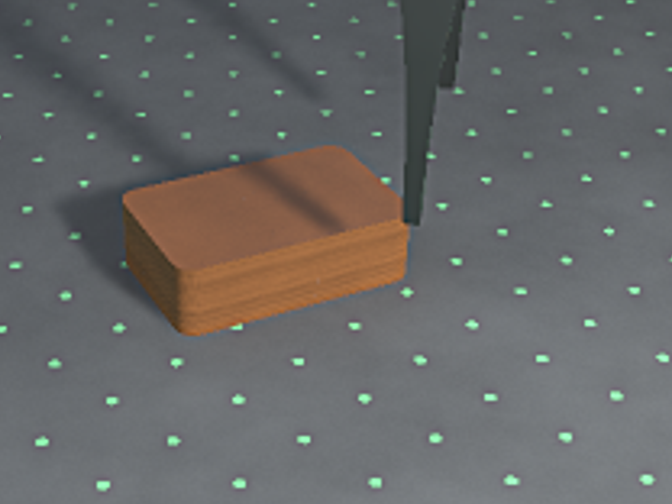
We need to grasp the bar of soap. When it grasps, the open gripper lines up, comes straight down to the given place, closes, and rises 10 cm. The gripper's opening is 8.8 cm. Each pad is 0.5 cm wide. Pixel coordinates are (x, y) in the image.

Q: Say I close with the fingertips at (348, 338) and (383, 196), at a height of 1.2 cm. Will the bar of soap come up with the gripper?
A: No
